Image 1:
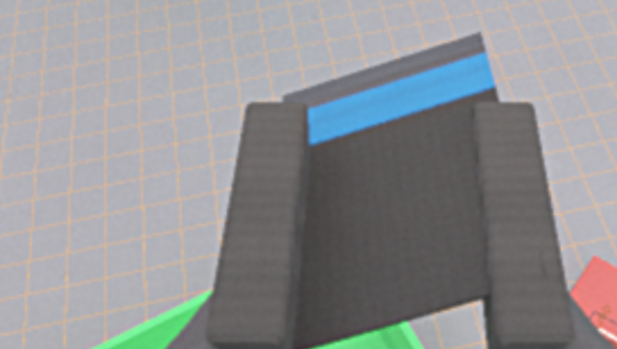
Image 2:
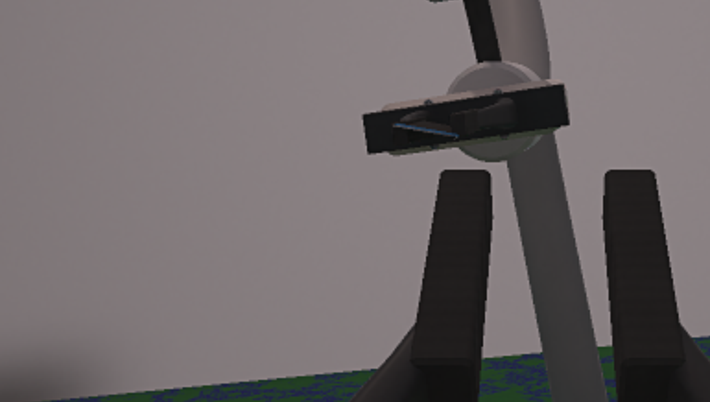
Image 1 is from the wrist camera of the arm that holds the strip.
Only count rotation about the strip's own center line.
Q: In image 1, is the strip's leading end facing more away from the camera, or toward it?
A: Away
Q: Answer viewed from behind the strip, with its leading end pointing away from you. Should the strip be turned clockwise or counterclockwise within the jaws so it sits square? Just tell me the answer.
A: Clockwise
